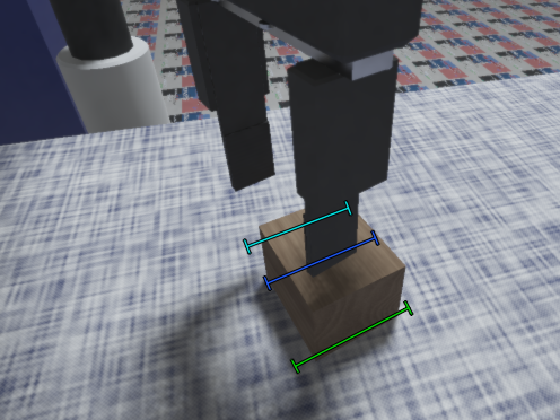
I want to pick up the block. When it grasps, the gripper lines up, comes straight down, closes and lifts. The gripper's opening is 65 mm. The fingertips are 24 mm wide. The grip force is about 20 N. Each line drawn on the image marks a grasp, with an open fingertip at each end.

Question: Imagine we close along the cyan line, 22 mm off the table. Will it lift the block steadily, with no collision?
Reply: Yes.
